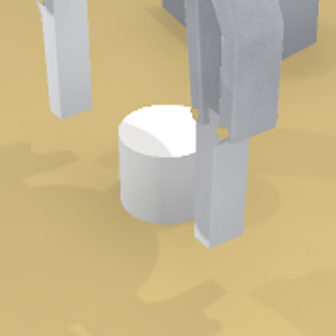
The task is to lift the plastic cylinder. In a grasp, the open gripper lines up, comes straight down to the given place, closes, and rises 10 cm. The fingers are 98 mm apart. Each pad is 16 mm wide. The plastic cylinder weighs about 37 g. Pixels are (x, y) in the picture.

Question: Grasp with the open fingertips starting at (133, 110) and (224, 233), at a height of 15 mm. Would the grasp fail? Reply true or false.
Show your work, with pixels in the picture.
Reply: Way in: clear.
The fingers overlap it by 18 mm from their tips.
Width at the pads: 39 mm
Once gripped, the pads press on it head-on.
Weight: about 37 g
Center of mass: (166, 163), 3 mm horizontally from the middle of where it's gripped
The pads can hold that.
Answer: false
